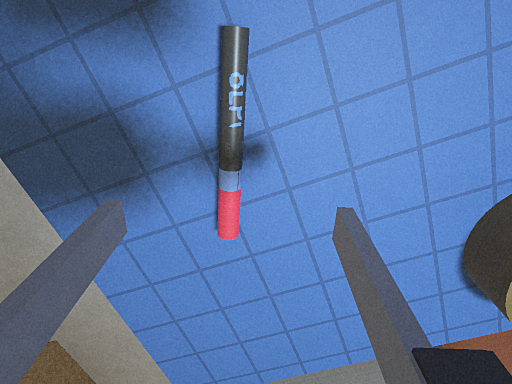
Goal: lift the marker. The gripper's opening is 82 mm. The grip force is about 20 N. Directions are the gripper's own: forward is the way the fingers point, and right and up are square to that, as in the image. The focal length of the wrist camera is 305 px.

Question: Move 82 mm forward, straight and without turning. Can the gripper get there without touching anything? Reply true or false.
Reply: true

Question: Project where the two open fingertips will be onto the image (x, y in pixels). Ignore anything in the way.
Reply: (177, 151) and (306, 155)

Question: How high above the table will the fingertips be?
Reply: 20 mm

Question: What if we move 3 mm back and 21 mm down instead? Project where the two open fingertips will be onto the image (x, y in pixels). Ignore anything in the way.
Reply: (130, 263) and (328, 269)

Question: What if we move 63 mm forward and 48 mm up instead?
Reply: (160, 71) and (320, 77)
